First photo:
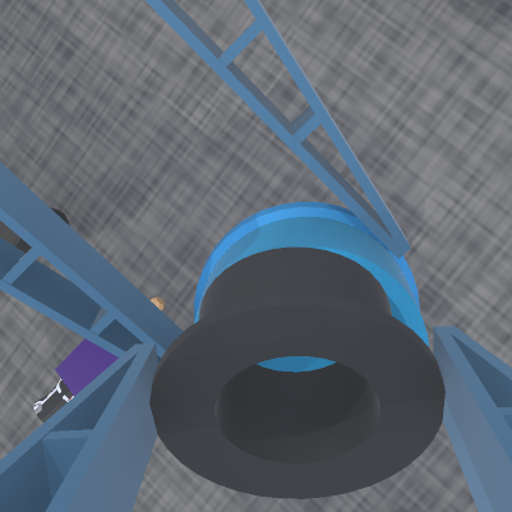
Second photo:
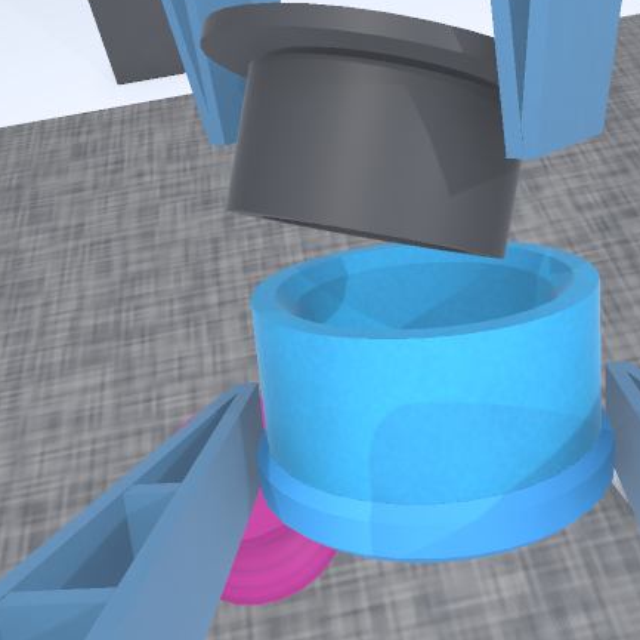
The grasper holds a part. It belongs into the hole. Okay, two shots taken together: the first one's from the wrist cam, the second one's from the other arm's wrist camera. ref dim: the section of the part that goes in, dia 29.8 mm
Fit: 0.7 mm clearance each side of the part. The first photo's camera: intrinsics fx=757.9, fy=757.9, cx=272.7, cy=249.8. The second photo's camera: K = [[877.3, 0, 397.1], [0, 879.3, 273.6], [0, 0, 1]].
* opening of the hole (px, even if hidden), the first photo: (308,360)
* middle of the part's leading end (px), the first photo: (294,322)
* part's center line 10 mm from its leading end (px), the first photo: (296,370)
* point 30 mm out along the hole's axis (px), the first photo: (314,462)
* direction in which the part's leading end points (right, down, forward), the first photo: [0.00, -0.62, 0.78]
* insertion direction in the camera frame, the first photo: [0.02, -0.31, 0.95]
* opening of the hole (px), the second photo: (423,280)
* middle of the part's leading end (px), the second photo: (365,234)
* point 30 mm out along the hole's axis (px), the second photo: (405,17)
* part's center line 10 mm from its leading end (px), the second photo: (381,141)
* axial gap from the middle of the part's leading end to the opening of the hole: 0.008 m
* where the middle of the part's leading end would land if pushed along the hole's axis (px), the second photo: (372,306)
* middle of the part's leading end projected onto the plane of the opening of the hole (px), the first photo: (294,302)
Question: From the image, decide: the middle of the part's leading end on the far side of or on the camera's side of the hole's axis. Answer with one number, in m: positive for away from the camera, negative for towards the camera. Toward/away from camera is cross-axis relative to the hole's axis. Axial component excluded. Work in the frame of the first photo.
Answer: -0.011
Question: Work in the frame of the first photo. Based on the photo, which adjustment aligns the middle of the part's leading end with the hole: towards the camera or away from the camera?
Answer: away
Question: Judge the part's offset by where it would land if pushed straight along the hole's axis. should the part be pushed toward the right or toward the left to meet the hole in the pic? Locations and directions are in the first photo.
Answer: toward the right
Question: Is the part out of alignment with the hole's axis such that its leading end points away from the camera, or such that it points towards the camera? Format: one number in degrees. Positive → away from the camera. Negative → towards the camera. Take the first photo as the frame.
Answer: -20.2
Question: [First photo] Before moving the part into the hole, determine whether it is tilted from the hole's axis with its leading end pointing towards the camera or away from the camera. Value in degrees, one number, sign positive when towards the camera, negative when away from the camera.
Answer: +20.2
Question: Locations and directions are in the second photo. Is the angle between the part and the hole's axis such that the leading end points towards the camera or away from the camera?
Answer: towards
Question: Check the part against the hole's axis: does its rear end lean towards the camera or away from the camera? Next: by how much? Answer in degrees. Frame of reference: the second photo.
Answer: 14.6 degrees away
